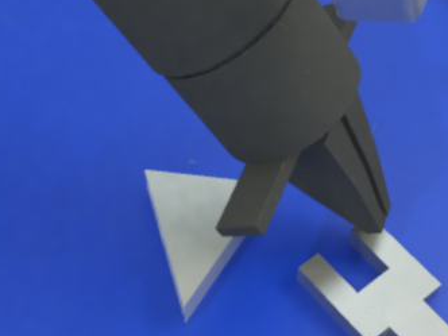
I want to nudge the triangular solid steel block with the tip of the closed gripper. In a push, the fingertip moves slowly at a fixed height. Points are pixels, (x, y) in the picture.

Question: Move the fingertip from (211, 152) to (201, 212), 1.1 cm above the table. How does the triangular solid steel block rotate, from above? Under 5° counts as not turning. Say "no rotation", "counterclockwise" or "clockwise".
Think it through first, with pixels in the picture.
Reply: In the picture, it goes mostly down.
The center of mass is at (200, 226).
The push's line passes through the center of mass.
Pushing down, through the center of mass, slides it with almost no turn.
Answer: no rotation
